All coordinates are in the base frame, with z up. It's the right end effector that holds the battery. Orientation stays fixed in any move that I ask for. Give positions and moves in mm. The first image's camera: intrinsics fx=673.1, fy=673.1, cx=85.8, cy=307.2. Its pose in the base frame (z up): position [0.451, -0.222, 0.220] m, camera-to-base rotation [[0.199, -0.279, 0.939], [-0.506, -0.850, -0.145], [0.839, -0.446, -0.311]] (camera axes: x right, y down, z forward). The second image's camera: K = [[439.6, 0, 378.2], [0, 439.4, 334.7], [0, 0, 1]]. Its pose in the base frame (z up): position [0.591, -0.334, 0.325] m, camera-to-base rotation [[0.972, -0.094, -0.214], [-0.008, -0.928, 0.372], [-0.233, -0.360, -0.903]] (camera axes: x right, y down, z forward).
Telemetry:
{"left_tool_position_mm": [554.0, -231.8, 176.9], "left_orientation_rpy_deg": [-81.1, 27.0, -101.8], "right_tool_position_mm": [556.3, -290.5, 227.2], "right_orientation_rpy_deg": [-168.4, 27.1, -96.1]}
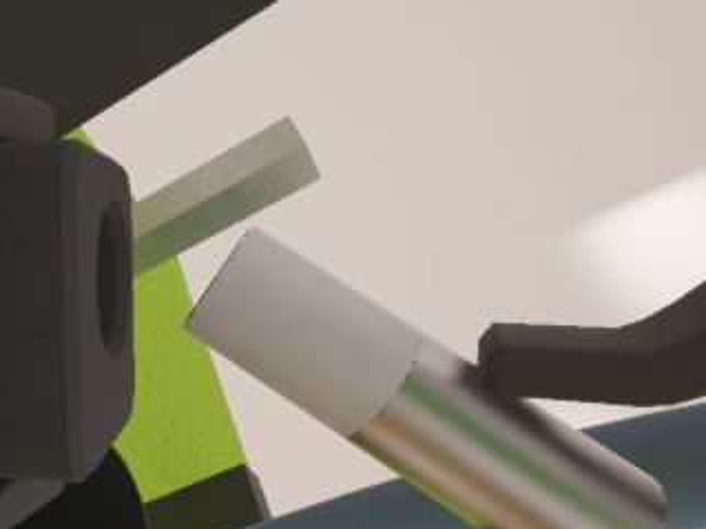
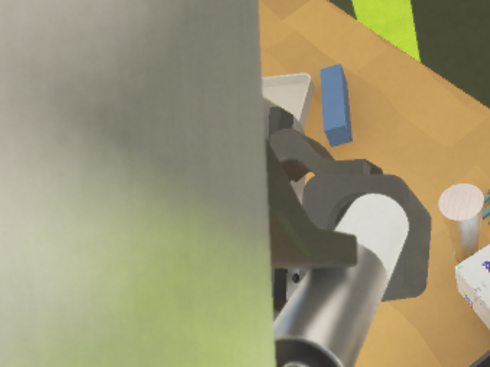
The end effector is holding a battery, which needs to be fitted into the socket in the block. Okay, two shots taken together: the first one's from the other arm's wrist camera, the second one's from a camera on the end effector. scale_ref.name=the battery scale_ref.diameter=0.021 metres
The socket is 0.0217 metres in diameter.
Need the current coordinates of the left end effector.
[554.0, -231.8, 176.9]
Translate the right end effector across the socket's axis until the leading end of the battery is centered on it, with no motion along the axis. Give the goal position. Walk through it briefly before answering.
Now at [556.3, -290.5, 227.2]
Move by [-10.4, 2.1, 0.6]
x: 556.3 - 10.4 = 545.9
y: -290.5 + 2.1 = -288.4
z: 227.2 + 0.6 = 227.8
Final answer: [545.9, -288.4, 227.8]
